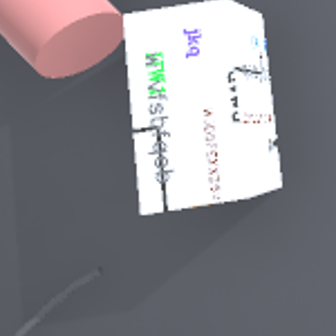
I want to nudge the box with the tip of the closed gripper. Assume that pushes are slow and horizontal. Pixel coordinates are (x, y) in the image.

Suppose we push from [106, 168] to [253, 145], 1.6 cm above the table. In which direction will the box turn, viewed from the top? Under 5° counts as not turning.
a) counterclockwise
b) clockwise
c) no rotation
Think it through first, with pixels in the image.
In the image, it goes mostly right.
The center of mass is at [207, 105].
The push's line passes below the center of mass.
Pushing right, below the center of mass, turns it counterclockwise.
Answer: a
